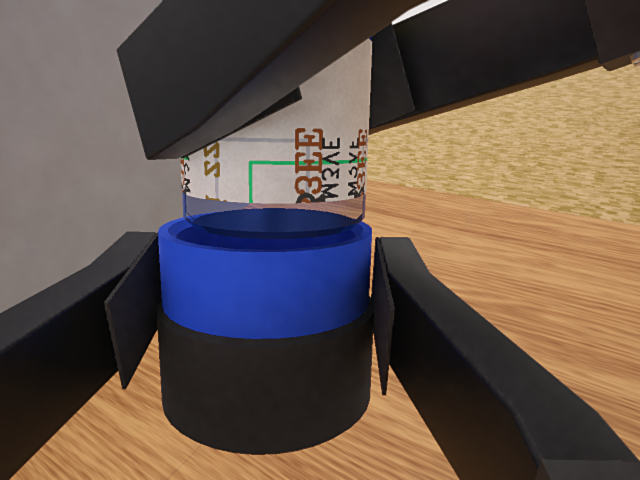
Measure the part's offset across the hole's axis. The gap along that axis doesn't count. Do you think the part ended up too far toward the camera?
Yes
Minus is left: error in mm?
2 mm
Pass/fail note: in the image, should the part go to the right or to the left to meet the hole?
To the left
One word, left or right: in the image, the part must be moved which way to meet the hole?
left
